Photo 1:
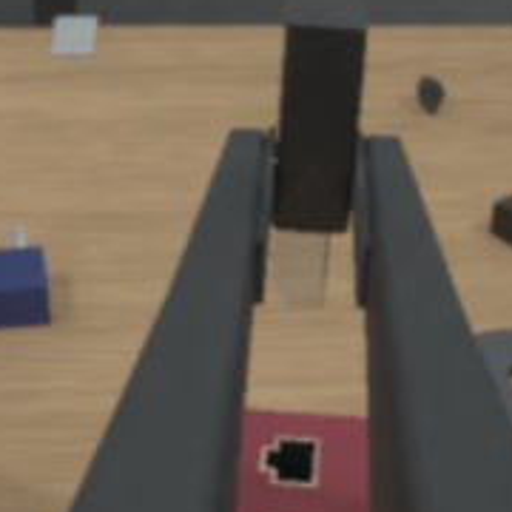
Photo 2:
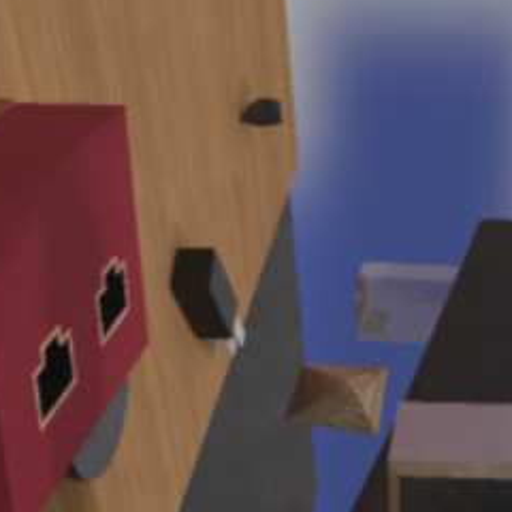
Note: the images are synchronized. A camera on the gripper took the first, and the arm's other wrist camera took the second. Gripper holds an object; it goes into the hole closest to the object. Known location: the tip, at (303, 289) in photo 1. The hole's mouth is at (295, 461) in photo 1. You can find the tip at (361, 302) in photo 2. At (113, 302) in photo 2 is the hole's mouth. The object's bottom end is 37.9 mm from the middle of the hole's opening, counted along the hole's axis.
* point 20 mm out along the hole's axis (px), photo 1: (302, 376)
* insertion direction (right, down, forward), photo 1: [-0.04, 0.91, 0.41]
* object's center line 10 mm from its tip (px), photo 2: (427, 305)
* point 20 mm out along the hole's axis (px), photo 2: (243, 305)
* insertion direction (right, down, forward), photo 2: [-1.00, -0.03, 0.06]
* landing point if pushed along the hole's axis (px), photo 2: (113, 295)
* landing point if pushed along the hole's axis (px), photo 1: (290, 458)
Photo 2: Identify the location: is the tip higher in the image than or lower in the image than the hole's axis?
higher
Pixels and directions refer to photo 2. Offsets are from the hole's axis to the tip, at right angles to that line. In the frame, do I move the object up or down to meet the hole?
down
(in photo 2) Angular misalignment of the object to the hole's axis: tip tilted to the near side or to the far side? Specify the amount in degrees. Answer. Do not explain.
1° to the far side
